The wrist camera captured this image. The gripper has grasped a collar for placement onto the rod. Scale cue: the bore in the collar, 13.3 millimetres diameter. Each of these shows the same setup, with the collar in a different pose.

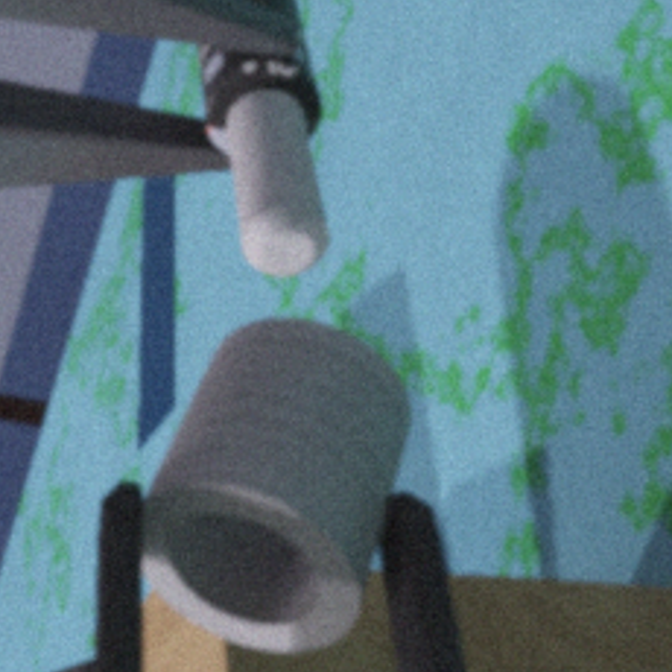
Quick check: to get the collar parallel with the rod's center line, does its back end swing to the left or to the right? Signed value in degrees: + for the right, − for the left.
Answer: 21
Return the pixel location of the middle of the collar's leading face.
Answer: [308, 396]

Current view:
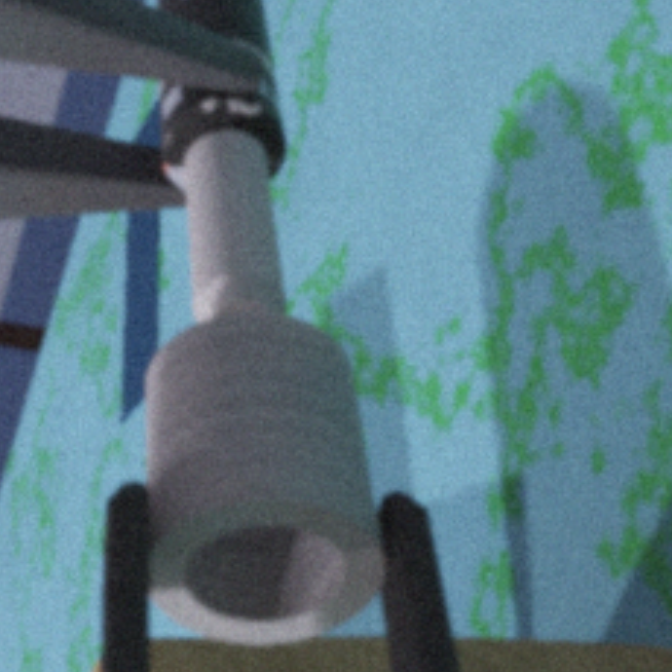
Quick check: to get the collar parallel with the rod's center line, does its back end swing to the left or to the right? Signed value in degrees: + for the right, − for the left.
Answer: 1
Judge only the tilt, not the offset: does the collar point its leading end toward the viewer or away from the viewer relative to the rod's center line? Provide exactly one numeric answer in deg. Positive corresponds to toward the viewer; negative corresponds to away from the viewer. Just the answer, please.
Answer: 0
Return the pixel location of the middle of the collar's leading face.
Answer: [249, 383]

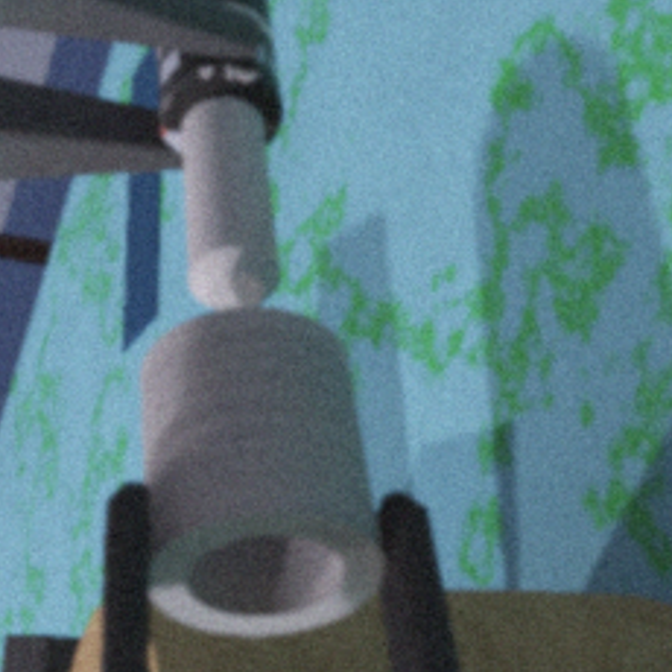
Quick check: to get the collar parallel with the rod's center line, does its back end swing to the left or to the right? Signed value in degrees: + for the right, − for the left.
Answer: -1
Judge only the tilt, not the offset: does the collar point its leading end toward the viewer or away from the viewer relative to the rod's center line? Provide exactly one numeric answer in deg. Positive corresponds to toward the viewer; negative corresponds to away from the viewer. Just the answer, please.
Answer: 3
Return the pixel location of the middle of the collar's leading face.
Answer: [244, 371]

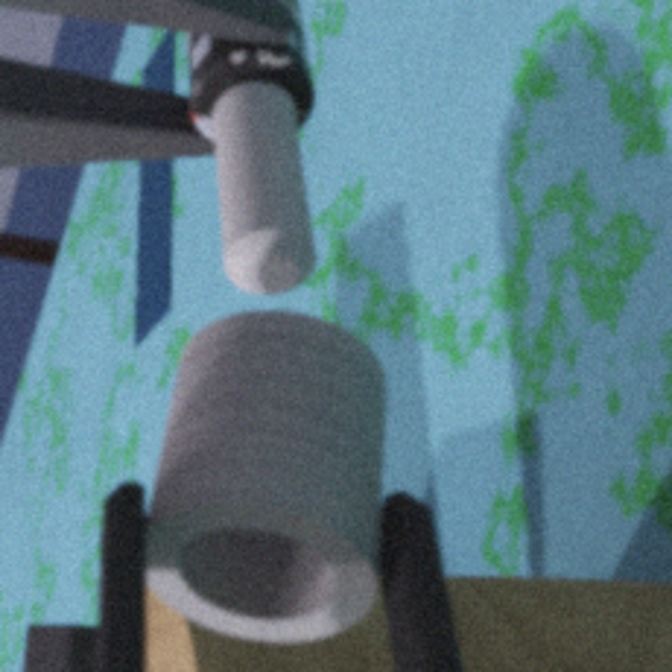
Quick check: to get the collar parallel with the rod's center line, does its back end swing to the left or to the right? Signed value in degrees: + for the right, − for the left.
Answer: 11
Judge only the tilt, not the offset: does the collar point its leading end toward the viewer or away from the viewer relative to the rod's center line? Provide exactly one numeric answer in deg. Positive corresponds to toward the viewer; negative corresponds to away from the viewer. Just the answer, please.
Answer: -2
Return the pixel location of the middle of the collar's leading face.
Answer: [282, 379]

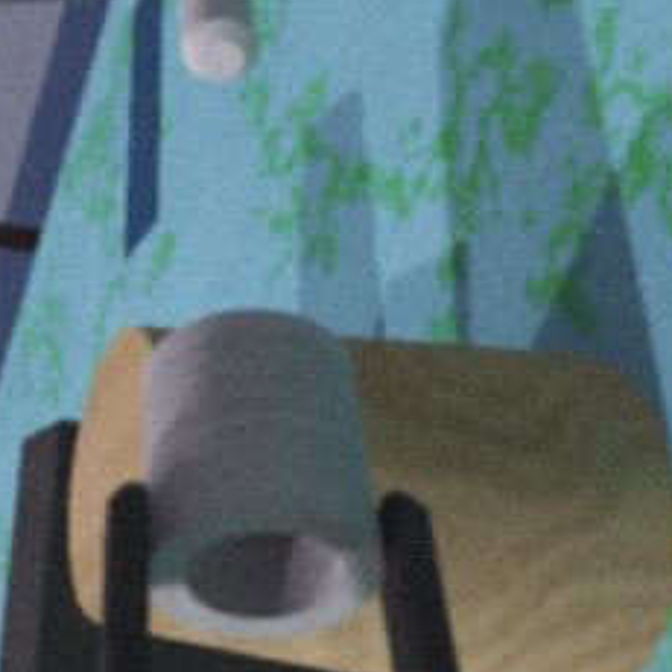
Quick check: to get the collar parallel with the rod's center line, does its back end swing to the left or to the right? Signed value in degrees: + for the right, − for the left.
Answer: 0
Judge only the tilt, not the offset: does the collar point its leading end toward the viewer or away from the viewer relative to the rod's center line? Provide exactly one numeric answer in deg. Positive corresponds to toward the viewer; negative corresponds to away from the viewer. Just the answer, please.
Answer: 0
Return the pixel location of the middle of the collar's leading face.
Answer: [247, 376]
